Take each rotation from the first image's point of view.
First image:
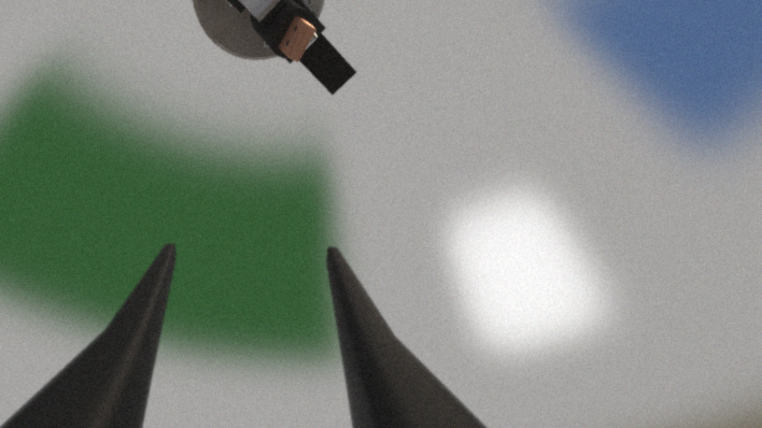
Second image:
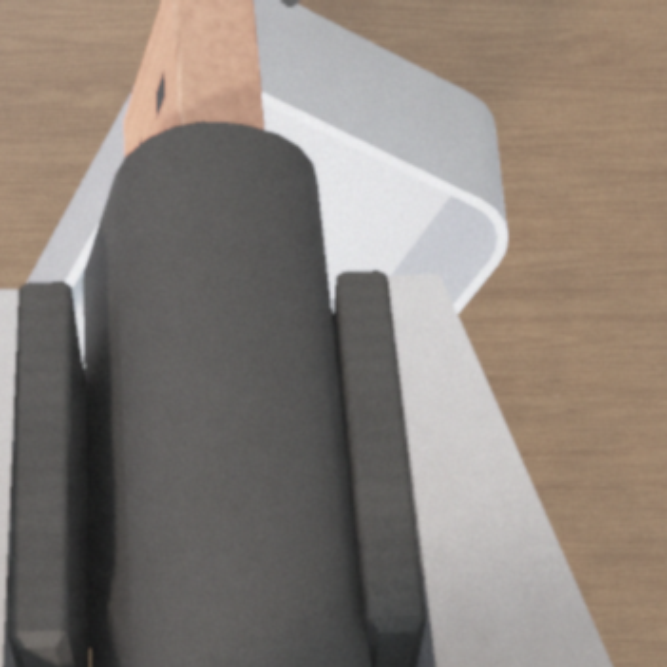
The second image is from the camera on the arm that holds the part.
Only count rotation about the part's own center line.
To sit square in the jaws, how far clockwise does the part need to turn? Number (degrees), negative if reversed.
16

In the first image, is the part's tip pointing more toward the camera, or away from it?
Toward

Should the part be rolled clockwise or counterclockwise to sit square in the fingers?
Clockwise
